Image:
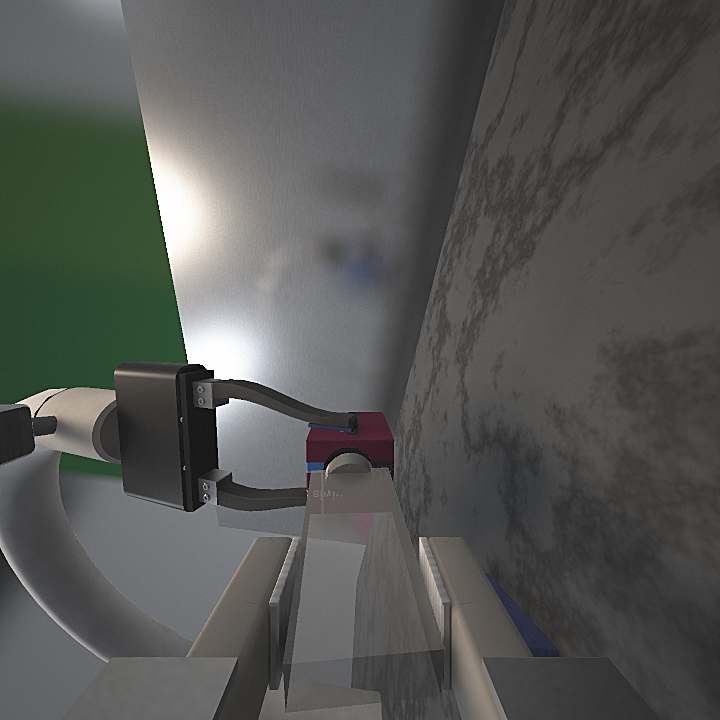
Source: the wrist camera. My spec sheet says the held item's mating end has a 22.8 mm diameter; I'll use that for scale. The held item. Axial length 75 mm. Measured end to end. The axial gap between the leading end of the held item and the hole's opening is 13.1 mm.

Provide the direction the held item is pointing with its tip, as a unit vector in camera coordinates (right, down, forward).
[-0.08, -0.20, 0.98]
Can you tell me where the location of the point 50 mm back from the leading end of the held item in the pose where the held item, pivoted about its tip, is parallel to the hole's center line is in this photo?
(350, 557)
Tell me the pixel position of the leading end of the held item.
(349, 473)
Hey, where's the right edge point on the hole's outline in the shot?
(373, 471)
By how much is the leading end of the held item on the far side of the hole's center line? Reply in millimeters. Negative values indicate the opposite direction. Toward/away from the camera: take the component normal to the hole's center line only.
-6
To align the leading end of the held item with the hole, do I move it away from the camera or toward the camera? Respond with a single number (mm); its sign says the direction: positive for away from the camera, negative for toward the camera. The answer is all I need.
6
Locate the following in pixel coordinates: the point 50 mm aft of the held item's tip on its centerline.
(357, 572)
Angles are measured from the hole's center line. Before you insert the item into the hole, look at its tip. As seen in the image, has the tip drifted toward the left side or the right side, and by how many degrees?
The left side, 2 degrees
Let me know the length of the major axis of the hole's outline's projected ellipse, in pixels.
50 px
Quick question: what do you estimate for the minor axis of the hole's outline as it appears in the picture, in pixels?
47 px
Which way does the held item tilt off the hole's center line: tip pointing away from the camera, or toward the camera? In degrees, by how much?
Toward, 6°
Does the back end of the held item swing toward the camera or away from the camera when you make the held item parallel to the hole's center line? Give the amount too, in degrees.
Toward, 6°
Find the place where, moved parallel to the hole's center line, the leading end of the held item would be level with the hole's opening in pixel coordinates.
(349, 461)
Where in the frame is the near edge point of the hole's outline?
(348, 448)
